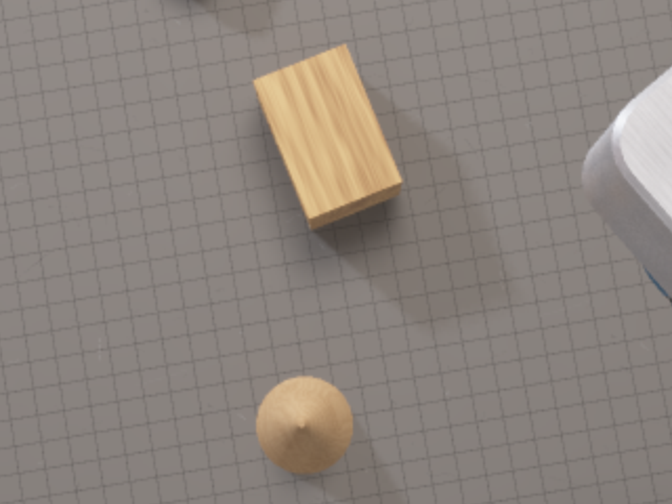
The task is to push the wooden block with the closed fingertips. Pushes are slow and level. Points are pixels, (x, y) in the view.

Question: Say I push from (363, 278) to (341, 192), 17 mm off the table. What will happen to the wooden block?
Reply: It slides along with almost no turn.
